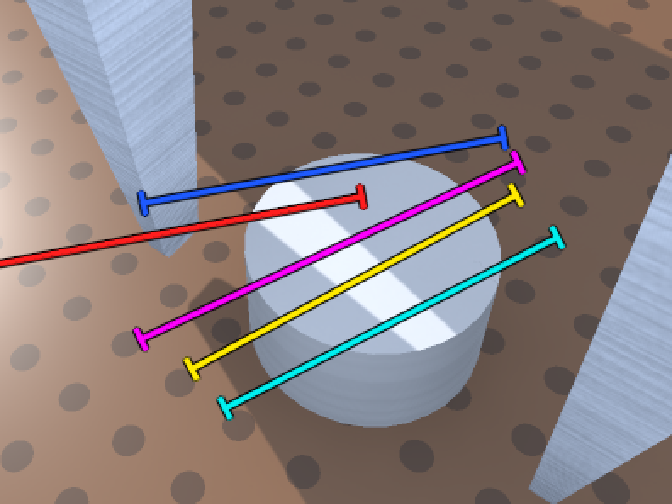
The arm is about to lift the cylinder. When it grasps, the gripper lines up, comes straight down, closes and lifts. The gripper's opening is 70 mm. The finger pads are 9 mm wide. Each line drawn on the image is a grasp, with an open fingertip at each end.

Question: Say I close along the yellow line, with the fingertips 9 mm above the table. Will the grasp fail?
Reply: No
